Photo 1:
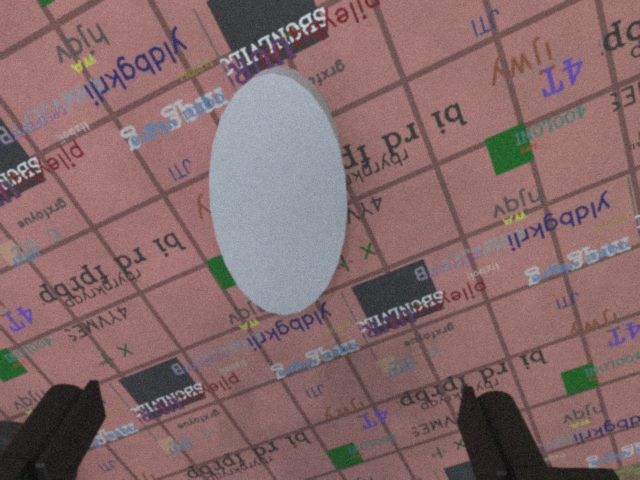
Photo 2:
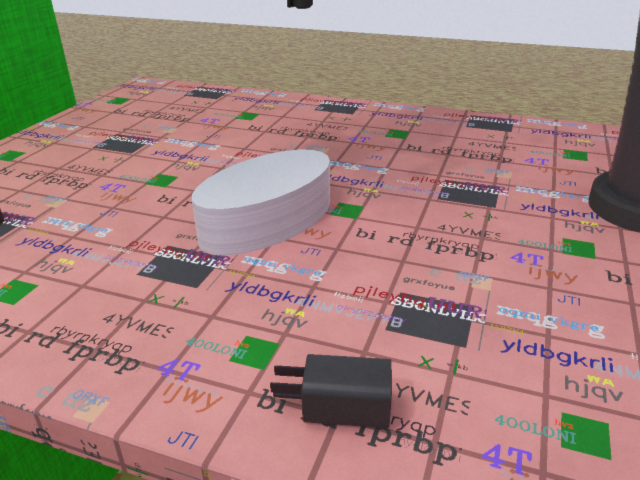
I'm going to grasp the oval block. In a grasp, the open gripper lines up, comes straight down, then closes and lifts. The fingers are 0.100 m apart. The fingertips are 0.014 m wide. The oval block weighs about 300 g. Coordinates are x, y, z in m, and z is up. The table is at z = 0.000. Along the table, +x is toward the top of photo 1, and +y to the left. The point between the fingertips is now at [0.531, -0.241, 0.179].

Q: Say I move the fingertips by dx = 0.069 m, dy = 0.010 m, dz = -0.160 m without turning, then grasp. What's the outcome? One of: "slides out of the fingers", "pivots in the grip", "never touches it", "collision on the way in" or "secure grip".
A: slides out of the fingers

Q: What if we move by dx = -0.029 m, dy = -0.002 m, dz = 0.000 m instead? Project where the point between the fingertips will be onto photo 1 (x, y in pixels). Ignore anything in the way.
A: [291, 474]

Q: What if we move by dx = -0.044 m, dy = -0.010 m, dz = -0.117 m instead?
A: [320, 307]

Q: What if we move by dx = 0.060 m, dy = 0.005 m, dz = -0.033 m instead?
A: [266, 159]

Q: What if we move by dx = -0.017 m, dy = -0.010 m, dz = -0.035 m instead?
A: [319, 366]

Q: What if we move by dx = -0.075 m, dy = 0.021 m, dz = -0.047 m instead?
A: [247, 454]

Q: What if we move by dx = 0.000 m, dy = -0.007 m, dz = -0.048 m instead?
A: [309, 307]

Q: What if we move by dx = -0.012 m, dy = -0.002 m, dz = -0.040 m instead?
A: [295, 346]

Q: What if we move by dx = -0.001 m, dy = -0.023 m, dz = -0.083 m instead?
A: [347, 266]
